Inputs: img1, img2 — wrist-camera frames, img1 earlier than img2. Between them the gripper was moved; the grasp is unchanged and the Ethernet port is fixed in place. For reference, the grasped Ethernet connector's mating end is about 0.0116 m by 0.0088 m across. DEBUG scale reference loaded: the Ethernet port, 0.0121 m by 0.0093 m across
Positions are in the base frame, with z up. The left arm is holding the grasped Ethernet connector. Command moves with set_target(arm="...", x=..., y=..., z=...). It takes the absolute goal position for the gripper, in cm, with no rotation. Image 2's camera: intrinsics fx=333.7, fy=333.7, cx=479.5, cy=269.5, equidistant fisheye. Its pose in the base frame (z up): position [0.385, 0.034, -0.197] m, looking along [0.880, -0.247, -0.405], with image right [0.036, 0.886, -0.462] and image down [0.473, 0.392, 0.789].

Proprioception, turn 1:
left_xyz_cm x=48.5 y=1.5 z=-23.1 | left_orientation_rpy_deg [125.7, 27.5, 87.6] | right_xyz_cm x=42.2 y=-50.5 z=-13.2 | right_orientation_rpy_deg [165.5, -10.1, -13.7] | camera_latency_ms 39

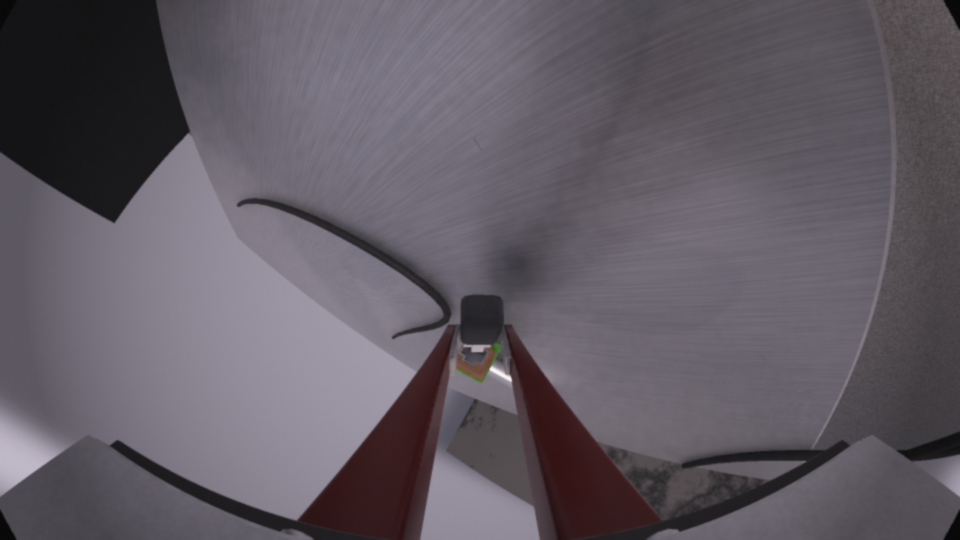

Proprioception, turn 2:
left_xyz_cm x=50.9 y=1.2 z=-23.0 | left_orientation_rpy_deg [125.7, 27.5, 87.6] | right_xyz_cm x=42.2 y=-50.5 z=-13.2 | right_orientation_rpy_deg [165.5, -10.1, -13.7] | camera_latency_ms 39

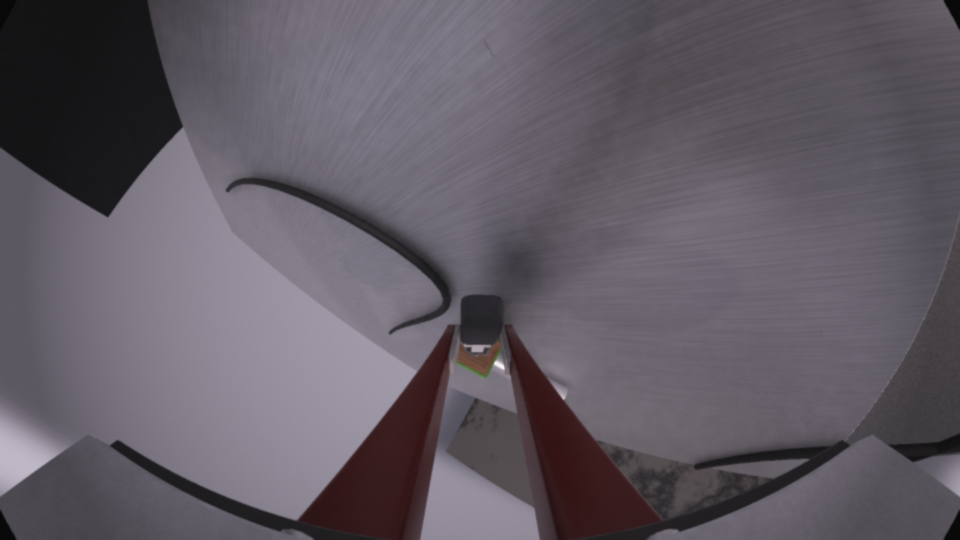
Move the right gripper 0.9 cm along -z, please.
set_target(arm="right", x=42.2, y=-50.5, z=-14.1)

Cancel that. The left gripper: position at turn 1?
x=48.5 y=1.5 z=-23.1

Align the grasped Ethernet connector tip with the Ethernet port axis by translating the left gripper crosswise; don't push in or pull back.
set_target(arm="left", x=50.9, y=1.2, z=-23.0)

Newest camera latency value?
39 ms
